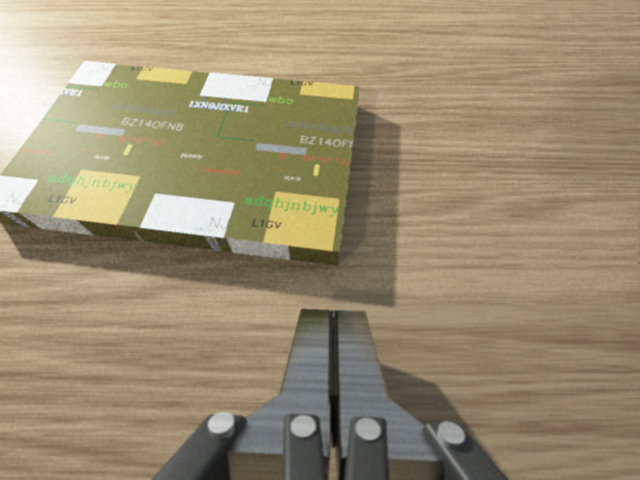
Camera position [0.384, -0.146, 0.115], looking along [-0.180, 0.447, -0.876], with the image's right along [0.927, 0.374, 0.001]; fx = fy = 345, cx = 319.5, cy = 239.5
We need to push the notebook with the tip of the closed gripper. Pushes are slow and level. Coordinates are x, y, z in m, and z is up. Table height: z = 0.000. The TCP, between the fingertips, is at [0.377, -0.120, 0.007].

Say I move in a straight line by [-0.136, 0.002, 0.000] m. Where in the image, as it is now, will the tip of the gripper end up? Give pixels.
[4, 195]

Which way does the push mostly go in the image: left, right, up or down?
left

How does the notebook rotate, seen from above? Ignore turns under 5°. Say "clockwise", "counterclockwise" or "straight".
clockwise
